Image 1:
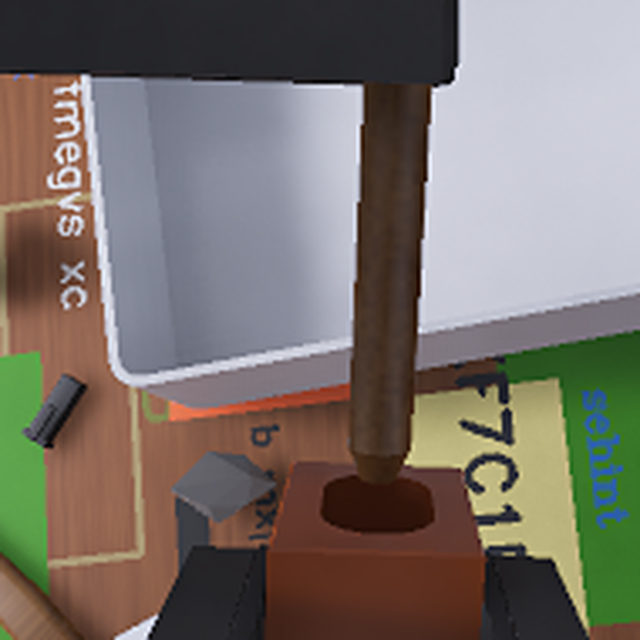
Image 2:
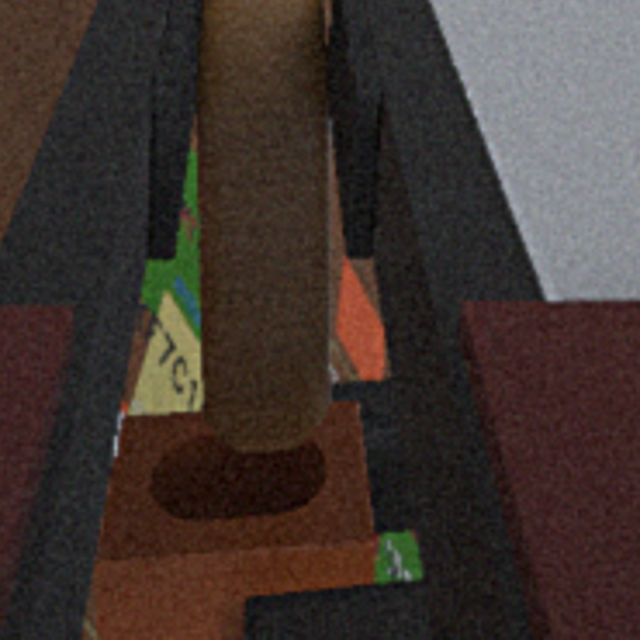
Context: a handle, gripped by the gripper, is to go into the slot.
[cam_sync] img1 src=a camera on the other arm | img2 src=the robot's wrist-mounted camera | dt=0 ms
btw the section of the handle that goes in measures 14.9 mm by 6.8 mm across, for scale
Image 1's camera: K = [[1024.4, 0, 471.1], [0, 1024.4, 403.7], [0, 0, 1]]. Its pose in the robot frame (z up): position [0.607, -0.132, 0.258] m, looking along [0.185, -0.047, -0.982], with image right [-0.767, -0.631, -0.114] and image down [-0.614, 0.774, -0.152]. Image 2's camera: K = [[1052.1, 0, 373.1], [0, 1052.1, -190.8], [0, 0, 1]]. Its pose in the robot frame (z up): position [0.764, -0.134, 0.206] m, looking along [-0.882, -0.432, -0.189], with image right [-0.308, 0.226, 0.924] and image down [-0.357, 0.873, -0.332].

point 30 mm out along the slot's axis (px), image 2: (236, 242)
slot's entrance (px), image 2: (239, 473)
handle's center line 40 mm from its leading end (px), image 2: (263, 121)
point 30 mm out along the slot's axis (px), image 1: (391, 240)
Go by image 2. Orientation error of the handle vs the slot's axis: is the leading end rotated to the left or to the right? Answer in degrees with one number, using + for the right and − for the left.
0
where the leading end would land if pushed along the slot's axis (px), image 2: (266, 472)
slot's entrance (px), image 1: (377, 501)
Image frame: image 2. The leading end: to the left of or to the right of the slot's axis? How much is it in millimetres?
right, 3.2 mm
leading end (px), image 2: (266, 437)
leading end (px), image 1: (377, 470)
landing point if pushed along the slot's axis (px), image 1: (375, 511)
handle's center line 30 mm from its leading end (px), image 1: (391, 197)
